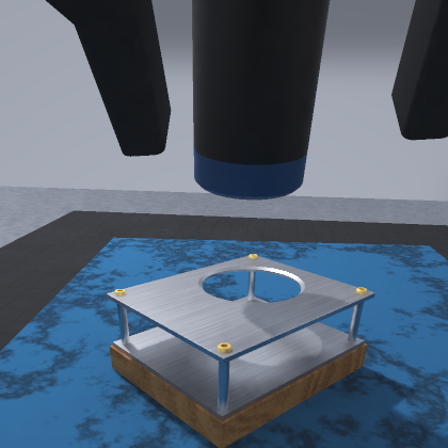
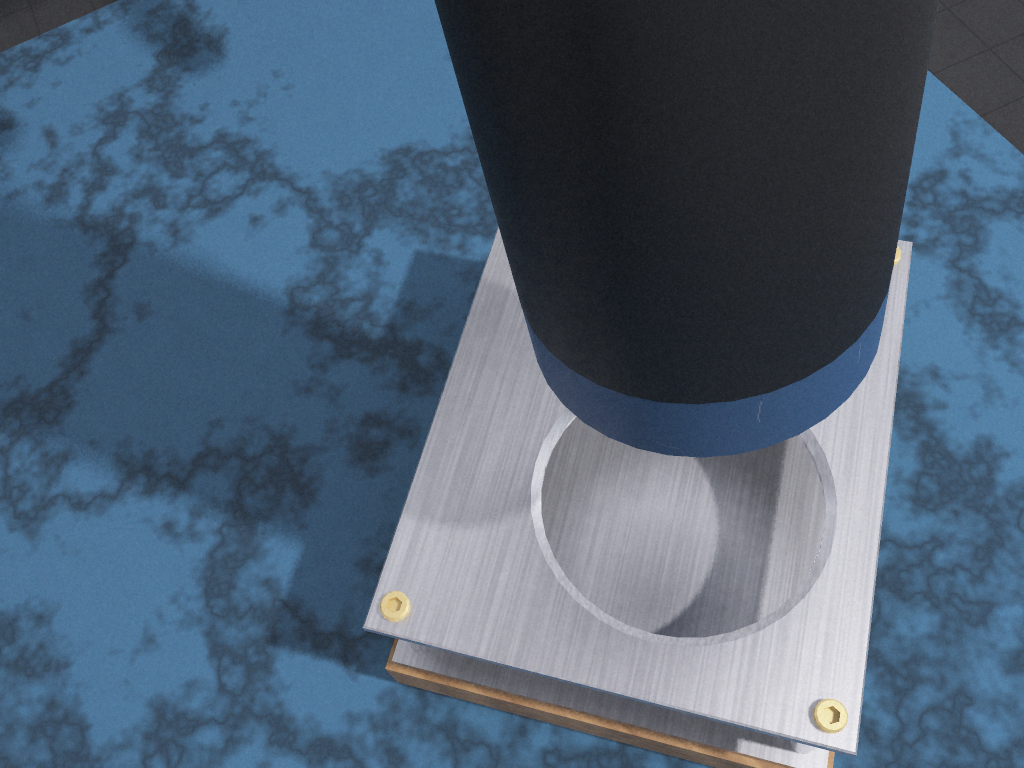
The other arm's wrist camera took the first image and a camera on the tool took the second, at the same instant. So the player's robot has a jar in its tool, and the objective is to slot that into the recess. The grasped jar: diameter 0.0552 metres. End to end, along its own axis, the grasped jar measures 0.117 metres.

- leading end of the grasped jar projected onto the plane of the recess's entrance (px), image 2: [681, 457]

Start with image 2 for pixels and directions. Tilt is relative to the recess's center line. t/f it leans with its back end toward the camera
false
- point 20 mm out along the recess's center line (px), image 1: [253, 248]
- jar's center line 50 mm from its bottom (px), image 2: [686, 61]
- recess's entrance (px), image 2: [681, 494]
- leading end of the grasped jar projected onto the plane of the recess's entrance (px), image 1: [243, 286]

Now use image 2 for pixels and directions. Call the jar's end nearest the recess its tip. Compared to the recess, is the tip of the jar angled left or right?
Right.

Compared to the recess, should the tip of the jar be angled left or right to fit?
Left.
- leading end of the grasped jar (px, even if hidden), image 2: [701, 318]
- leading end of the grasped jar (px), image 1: [248, 181]

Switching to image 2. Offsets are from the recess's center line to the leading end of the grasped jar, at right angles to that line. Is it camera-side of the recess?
No.

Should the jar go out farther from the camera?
No
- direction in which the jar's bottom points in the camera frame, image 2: [0.19, 0.58, 0.79]
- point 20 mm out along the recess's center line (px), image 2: [687, 455]
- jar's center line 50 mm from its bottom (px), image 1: [256, 61]
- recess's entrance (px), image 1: [251, 282]

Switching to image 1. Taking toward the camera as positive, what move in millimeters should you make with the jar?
-7.1 mm

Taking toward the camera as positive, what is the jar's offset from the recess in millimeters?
7.1 mm
